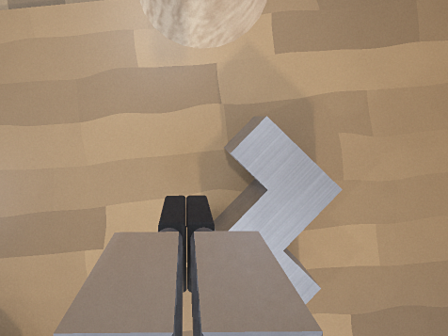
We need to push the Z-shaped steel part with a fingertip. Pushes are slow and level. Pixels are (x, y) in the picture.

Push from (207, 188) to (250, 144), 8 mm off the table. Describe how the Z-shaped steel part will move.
It slides, and turns clockwise by about 25° (seen from above).
